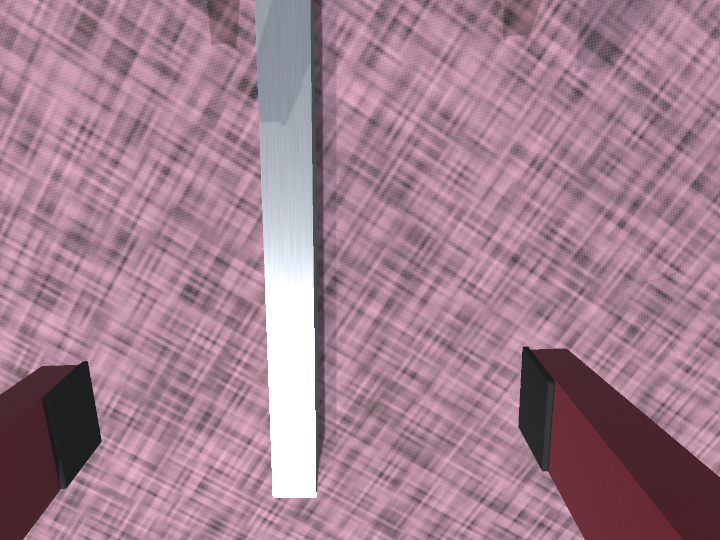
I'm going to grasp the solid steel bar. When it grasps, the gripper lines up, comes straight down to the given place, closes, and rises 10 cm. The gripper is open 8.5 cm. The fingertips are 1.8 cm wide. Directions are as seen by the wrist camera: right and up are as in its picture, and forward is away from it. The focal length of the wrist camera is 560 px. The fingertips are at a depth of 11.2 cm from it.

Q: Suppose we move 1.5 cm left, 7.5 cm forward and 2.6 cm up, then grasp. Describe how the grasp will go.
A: The fingers miss it, and close on air.

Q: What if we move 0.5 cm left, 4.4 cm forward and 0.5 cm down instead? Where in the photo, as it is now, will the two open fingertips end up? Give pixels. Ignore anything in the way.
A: (154, 380) and (458, 370)

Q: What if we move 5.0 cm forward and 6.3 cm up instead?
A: (177, 144) and (470, 135)
